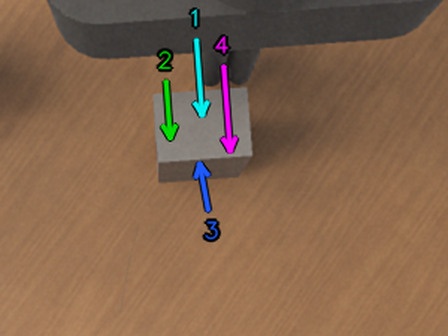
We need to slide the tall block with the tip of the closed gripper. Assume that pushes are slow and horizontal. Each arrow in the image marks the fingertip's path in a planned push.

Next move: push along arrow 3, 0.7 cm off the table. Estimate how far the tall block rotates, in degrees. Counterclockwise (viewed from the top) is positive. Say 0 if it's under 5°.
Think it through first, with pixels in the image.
The push goes from (208, 210) to (199, 164).
In the image, it goes mostly up.
The center of mass is at (199, 139). Projected to the push's height, it's at (196, 149).
The push's line passes through the center of mass.
Pushing up, through the center of mass, slides it with almost no turn.
Answer: 0
